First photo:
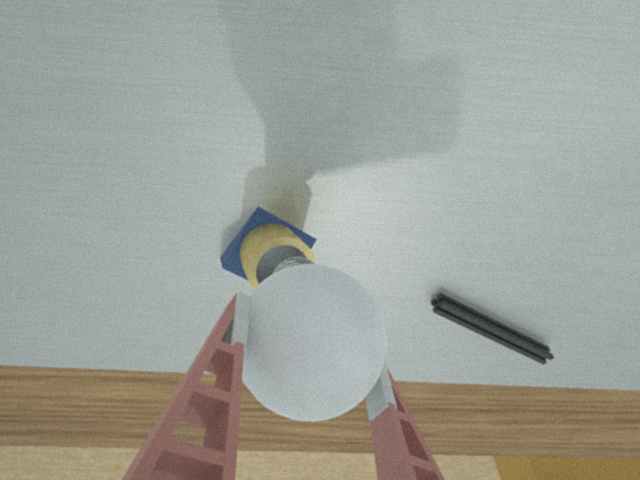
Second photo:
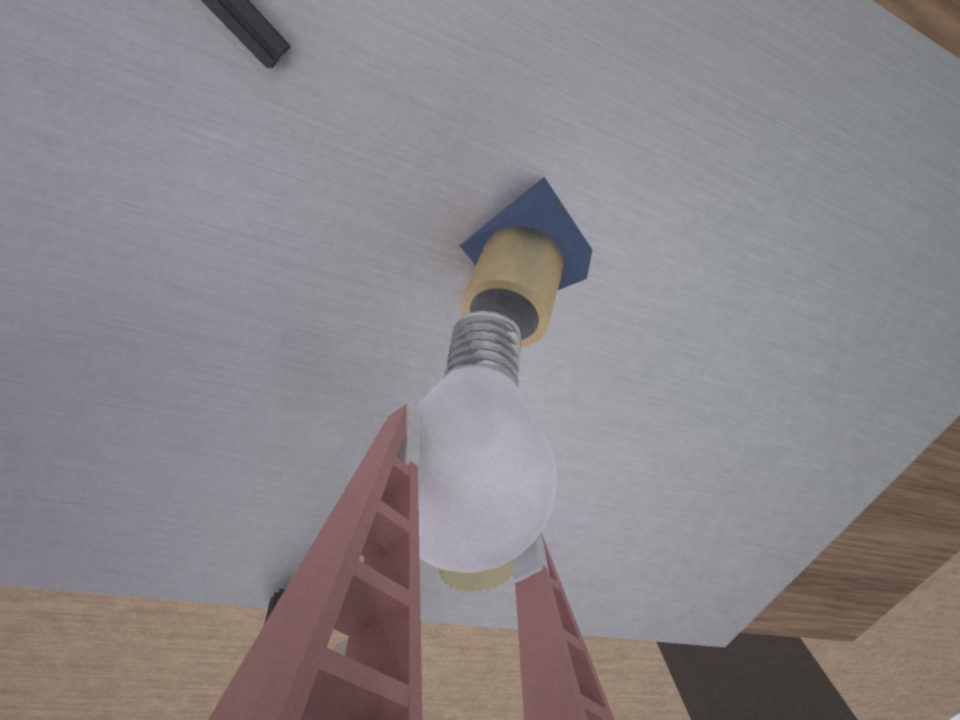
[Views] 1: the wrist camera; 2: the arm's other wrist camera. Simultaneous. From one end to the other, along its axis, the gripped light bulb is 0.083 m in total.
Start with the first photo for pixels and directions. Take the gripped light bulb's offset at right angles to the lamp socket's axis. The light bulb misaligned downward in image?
Yes

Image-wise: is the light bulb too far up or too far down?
Too far down

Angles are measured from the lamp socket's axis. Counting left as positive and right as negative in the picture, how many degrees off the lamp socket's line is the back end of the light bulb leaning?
9°

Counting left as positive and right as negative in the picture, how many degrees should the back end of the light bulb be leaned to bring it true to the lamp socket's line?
-9°

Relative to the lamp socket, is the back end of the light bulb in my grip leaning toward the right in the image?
No

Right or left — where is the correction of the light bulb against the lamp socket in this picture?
Left

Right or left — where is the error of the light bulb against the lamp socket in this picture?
Right
